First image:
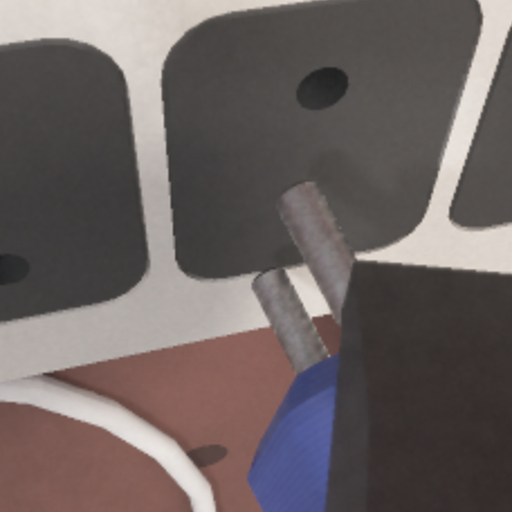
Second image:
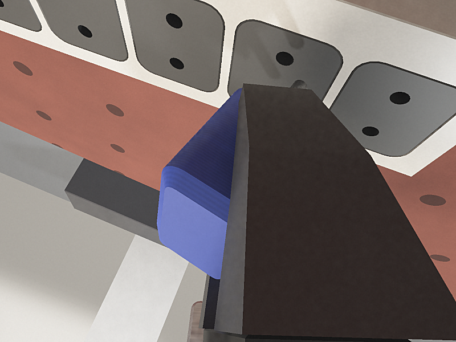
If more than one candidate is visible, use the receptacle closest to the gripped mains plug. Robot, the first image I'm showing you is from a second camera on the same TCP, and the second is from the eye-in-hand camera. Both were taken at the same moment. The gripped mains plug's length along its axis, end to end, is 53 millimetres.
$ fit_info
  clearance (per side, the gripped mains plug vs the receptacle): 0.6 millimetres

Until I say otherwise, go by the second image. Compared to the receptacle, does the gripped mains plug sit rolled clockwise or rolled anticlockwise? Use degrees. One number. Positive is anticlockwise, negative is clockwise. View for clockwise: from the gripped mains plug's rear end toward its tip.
-1
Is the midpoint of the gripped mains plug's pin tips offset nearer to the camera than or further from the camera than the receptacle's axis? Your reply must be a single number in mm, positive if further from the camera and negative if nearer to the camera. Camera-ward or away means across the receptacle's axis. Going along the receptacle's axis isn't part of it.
0
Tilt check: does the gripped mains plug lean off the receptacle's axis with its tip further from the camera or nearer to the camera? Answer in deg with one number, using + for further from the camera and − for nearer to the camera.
13
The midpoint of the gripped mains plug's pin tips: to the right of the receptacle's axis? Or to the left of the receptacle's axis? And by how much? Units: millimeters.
right, 7 mm
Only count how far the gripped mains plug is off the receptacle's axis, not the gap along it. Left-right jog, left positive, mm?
7 mm
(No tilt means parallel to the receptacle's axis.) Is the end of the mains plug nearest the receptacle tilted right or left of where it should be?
right
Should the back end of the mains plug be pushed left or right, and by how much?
Right, 12°
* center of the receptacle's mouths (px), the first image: [314, 156]
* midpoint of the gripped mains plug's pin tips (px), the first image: [278, 236]
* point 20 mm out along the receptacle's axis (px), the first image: [370, 308]
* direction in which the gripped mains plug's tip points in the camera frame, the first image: [-0.45, -0.89, 0.09]
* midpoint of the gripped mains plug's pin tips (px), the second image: [289, 108]
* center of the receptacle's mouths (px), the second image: [277, 79]
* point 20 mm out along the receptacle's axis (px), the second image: [258, 129]
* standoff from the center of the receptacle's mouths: 9 mm
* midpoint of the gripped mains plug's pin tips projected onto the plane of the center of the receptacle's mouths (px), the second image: [297, 86]
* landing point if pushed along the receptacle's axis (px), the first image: [255, 167]
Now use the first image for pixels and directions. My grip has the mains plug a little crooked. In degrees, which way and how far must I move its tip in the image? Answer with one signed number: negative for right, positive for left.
-8°
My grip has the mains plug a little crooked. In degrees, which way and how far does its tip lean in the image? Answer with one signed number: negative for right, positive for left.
8°
